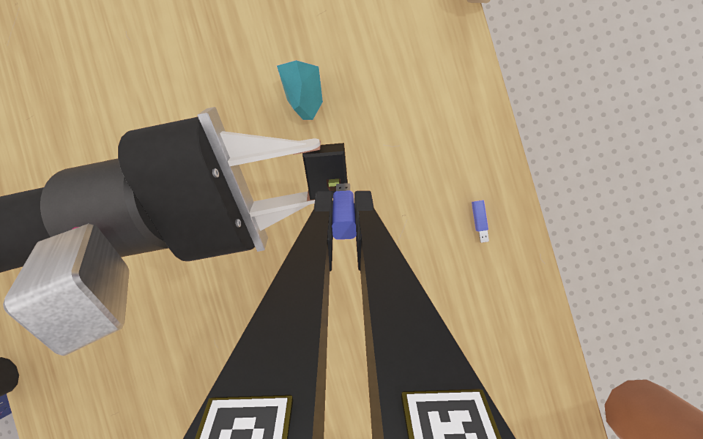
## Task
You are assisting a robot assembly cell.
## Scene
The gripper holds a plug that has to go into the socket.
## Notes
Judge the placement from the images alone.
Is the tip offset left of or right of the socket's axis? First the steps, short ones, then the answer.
Tip at (343, 188), socket at (333, 185)
Gap along the axis ≈ 6.6 mm
Pushed straight in, it lands at (343, 184)
Its miss has a component of 9.5 px right
Scale that way ≈ 1.66 px/mm
Offset = 9.5 / 1.66 = 5.7 mm
So: Right

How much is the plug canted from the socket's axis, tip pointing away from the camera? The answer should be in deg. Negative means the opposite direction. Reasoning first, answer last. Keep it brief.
Tip at (343, 188)
30 mm back along its center line: (344, 215)
If it were straight, that would be at (344, 215)
The difference has a component of 0.0 px closer to the camera
At about 1.69 px/mm, that's 0.0 / 1.69 = 0.0 mm
Its tail end leans asin(0.0 / 30) = 0° that way
So: 0
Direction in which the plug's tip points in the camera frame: [-0.03, -0.53, 0.85]
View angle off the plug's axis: 27 deg
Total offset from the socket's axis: 5.8 mm
